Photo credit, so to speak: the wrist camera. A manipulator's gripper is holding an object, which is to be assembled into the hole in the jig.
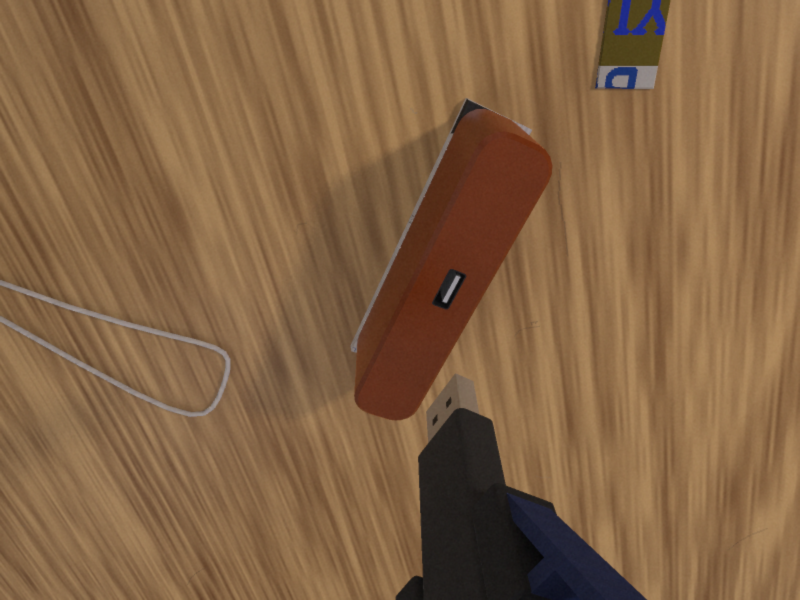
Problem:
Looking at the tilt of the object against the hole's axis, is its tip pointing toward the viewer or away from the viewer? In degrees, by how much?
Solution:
toward, 2°

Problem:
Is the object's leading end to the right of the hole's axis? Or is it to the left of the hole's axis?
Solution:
left

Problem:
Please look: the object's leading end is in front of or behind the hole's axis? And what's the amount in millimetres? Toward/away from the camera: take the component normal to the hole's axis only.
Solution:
in front, 5.9 mm

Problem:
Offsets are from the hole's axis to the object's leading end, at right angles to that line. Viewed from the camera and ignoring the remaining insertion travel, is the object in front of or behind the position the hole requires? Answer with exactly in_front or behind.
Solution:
in_front

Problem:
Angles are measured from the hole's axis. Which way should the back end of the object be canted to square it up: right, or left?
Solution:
It should be canted right.

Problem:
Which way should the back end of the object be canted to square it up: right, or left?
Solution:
It should be canted right.

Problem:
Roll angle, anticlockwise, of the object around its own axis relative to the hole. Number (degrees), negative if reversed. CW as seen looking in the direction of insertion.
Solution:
-5

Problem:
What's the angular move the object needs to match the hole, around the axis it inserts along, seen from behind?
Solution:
5 degrees counterclockwise

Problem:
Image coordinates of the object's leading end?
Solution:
(449, 396)

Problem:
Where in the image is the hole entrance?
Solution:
(448, 289)

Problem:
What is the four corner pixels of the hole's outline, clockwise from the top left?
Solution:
(450, 269), (465, 275), (447, 308), (432, 303)

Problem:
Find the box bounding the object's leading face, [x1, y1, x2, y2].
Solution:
[425, 372, 474, 418]

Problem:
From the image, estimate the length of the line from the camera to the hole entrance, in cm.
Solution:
16.3 cm

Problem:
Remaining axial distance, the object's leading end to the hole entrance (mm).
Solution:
55.6 mm

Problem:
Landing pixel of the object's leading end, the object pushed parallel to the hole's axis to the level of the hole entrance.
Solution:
(427, 276)

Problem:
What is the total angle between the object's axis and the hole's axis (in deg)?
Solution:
3°
